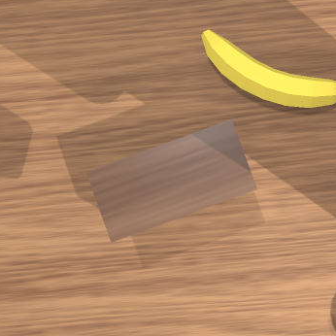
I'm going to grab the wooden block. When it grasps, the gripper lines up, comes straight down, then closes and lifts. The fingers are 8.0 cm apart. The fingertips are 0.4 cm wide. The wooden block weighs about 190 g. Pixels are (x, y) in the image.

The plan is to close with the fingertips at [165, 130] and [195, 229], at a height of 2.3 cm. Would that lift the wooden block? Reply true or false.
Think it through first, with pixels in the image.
Way in: clear.
The fingers overlap it by 4.2 cm from their tips.
Width at the pads: 4.8 cm
Once gripped, the pads press on it head-on.
Weight: about 190 g
Center of mass: [178, 181], 0.1 cm horizontally from the middle of where it's gripped
The pads can hold that.
Answer: true
